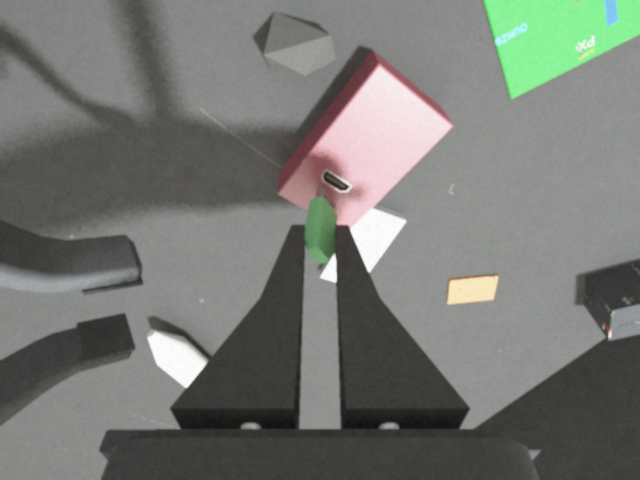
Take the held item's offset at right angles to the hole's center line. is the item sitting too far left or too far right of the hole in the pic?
too far left
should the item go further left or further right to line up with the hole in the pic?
further right
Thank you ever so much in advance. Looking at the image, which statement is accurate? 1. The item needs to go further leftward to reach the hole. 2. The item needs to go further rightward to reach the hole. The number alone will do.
2
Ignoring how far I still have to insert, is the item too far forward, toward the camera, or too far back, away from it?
It's too far back.
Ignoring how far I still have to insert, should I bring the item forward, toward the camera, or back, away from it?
I should bring it forward.
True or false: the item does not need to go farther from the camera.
True
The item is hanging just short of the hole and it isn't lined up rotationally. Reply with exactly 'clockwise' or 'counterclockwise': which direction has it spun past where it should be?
clockwise
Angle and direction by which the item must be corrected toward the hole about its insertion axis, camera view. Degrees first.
22.4° counterclockwise
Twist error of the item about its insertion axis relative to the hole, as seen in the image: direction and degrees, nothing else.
clockwise 22.4°
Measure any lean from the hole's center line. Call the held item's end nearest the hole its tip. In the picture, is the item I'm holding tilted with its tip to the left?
No
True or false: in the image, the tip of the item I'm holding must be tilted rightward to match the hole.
False
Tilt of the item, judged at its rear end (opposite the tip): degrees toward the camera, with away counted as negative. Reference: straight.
-7.4°
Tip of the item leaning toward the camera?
Yes
